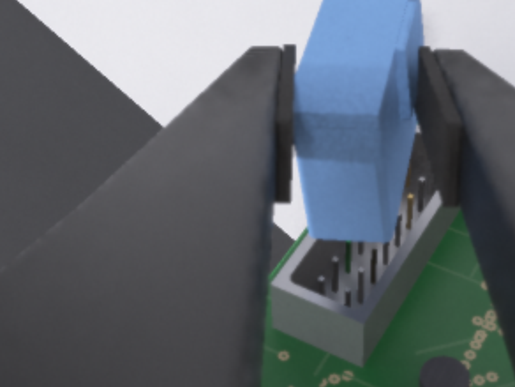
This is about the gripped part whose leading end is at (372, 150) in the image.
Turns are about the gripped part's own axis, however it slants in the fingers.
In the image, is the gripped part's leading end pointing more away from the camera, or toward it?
Away
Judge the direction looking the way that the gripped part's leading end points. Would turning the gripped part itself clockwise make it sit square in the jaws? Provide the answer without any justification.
No
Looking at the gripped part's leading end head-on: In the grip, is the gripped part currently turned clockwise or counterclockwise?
Counterclockwise
